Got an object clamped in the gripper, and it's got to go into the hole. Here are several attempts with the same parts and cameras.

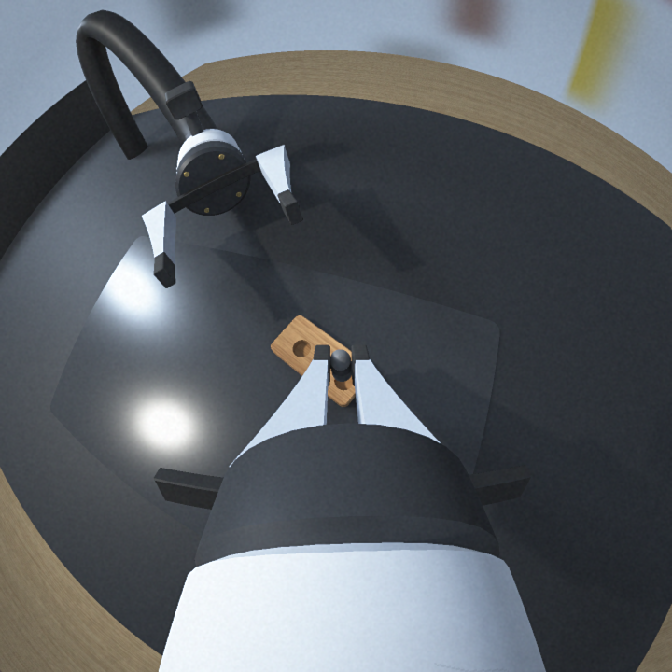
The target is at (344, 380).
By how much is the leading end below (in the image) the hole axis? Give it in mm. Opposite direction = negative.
+0.2

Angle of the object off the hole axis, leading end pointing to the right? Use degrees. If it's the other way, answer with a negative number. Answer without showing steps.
-0.2

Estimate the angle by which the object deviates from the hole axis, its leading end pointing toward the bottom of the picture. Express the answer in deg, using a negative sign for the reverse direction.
+0.2
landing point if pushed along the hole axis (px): (343, 381)
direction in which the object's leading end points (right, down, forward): [0.06, 0.39, 0.92]

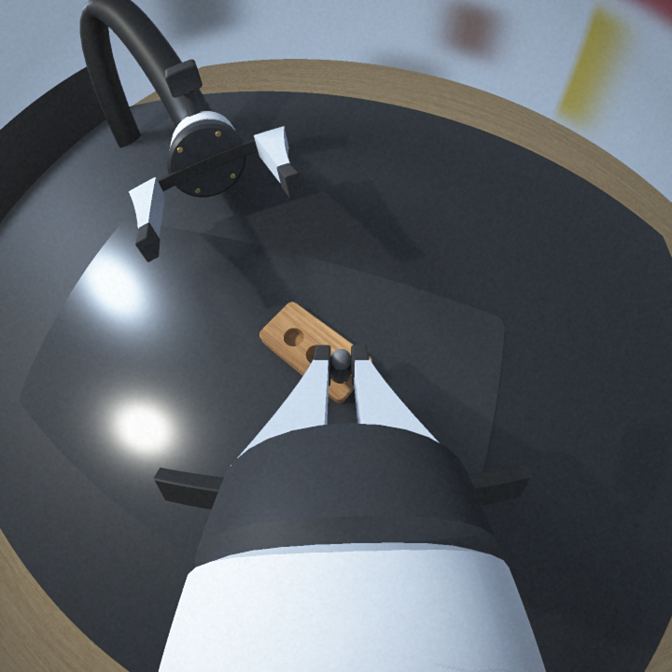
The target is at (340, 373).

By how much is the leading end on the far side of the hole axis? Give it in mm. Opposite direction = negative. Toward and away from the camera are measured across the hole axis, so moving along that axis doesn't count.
0.0

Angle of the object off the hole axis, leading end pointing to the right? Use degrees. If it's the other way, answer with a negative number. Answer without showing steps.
+0.2

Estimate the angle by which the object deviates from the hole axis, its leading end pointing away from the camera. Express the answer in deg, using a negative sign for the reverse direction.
0.0
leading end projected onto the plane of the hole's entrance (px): (340, 373)
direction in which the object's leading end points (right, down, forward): [0.00, 0.43, 0.91]

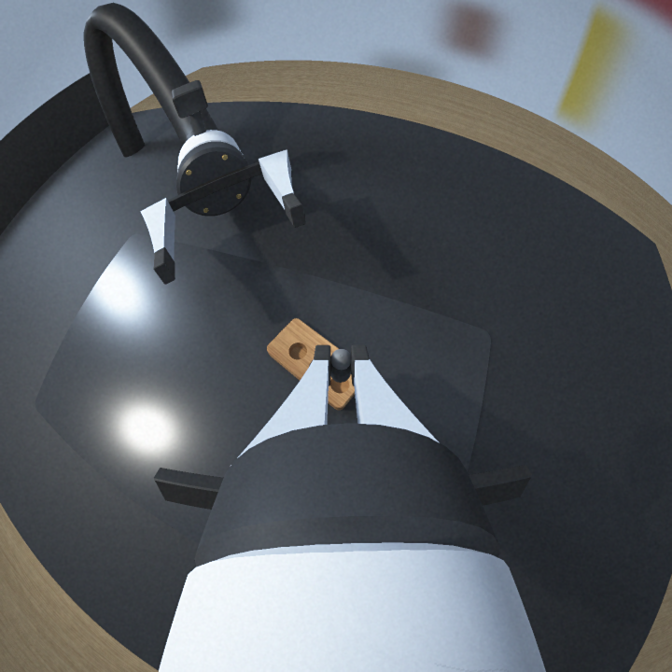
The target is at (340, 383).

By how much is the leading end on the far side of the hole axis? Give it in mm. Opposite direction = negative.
0.0

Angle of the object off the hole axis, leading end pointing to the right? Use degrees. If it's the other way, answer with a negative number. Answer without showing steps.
0.0

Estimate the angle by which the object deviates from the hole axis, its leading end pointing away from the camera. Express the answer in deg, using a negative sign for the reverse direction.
0.0
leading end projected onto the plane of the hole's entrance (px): (340, 383)
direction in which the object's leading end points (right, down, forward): [0.00, 0.42, 0.91]

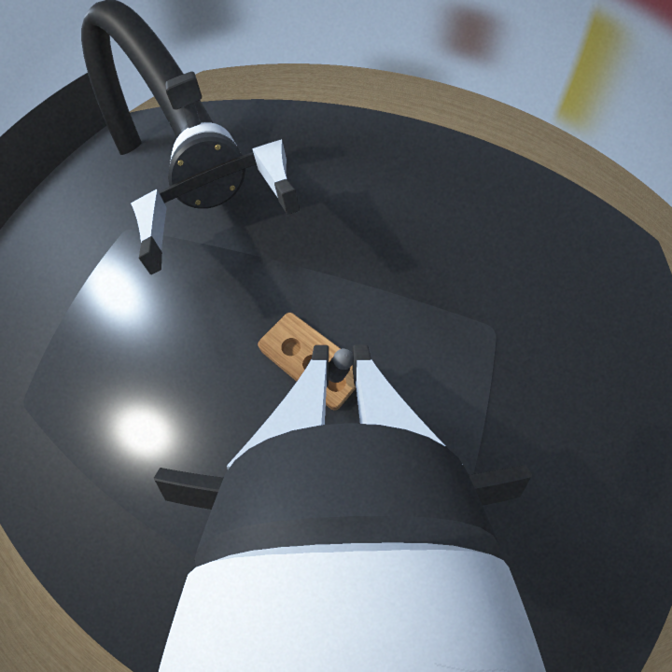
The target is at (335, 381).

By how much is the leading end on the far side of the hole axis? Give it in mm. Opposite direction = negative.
+2.3

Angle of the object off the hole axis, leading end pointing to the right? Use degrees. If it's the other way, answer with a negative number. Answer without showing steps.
-10.8

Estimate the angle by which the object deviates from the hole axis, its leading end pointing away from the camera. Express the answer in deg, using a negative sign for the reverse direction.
-0.1
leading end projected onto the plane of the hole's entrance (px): (335, 378)
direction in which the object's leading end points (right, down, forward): [-0.19, 0.43, 0.88]

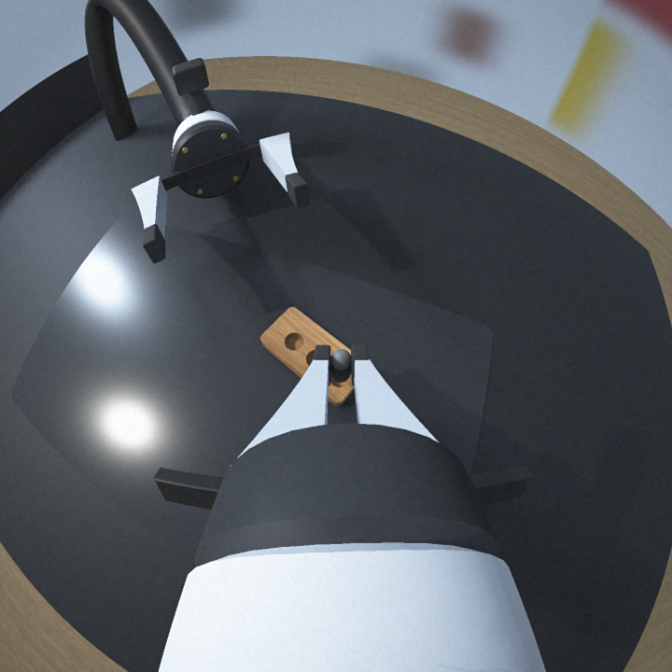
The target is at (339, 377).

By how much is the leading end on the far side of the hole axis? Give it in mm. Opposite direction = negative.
-0.2

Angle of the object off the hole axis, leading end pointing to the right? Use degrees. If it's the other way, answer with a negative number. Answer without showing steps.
+3.6
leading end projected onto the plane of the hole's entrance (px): (339, 377)
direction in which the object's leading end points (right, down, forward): [0.00, 0.42, 0.91]

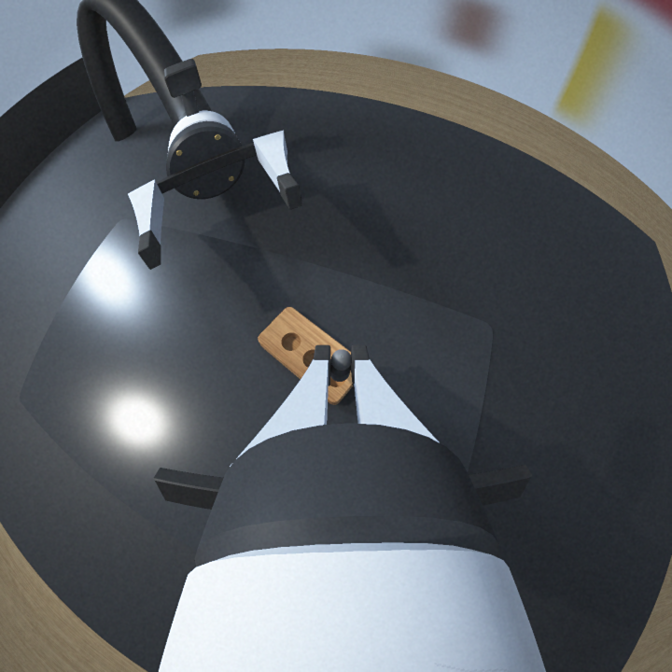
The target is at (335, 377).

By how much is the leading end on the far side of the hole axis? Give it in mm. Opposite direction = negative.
+0.4

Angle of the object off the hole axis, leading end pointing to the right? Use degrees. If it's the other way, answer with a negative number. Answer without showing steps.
-0.3

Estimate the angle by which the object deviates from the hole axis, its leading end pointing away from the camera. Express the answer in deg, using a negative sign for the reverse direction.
0.0
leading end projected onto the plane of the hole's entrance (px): (338, 377)
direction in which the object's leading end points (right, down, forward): [-0.04, 0.39, 0.92]

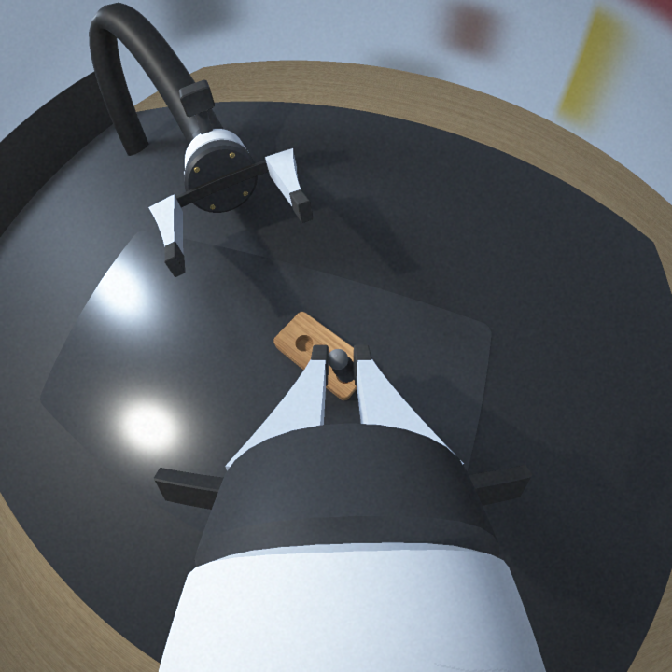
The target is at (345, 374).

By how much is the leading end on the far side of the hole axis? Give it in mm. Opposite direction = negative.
-8.0

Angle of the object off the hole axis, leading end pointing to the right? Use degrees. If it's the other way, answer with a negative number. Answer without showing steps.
+14.7
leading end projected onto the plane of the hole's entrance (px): (346, 385)
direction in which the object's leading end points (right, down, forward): [0.25, 0.42, 0.87]
